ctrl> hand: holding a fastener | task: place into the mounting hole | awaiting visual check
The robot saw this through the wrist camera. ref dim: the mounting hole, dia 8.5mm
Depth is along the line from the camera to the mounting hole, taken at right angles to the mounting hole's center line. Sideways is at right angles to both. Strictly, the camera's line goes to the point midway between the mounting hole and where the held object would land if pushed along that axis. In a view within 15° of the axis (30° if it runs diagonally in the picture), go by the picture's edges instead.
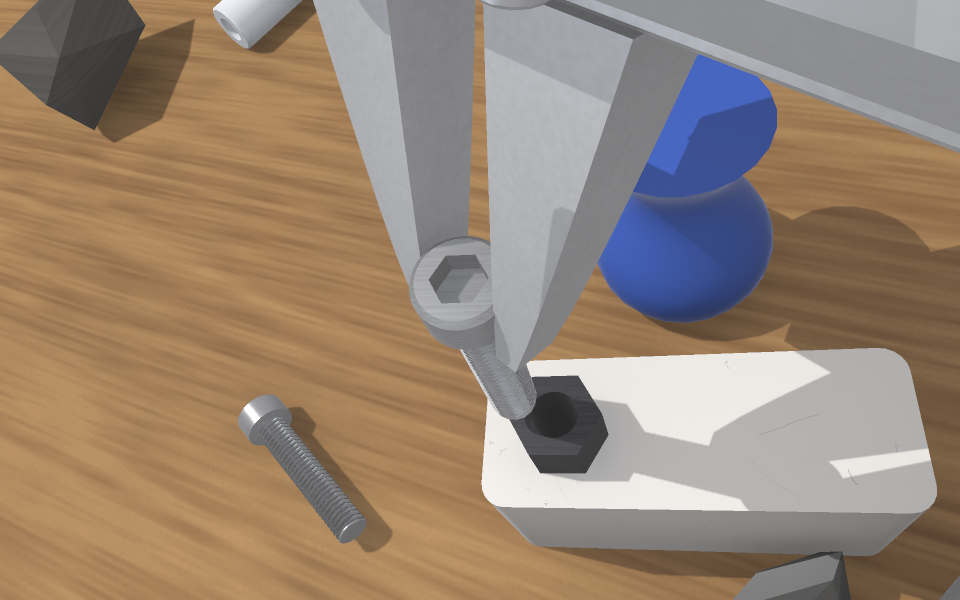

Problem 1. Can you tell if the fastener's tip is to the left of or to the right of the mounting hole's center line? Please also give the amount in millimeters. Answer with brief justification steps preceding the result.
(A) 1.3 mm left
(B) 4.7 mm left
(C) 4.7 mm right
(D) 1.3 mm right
Tip at (514, 398), mounting hole at (553, 414)
Gap along the axis ≈ 6.0 mm
Pushed straight in, it lands at (521, 410)
Its miss has a component of 26.7 px to the left
Scale that way ≈ 5.65 px/mm
Offset = 26.7 / 5.65 = 4.7 mm
So: B
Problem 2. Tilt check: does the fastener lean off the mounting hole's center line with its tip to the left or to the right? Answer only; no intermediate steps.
left
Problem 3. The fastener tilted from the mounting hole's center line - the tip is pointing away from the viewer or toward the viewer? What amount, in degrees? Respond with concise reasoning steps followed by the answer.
Tip at (514, 398)
30 mm back along its center line: (482, 329)
If it were straight, that would be at (467, 317)
The difference has a component of 17.0 px toward the viewer
At about 6.3 px/mm, that's 17.0 / 6.3 = 2.7 mm
Its top leans asin(2.7 / 30) = 5° that way, so its tip points away from the viewer
So: away, 5°
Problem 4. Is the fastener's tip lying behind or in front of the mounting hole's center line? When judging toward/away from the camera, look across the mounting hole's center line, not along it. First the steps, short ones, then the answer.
Tip at (514, 398), mounting hole at (553, 414)
Gap along the axis ≈ 6.0 mm
Pushed straight in, it lands at (521, 410)
Its miss has a component of 18.6 px away from the viewer
Scale that way ≈ 5.28 px/mm
Offset = 18.6 / 5.28 = 3.5 mm
So: behind
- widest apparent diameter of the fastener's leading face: 45 px
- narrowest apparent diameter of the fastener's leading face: 42 px
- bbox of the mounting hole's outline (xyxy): [529, 391, 577, 437]
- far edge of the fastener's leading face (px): (504, 379)
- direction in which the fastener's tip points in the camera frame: [0.19, 0.43, 0.88]
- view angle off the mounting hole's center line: 22°
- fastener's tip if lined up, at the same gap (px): (547, 402)
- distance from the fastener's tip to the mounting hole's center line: 5.9 mm
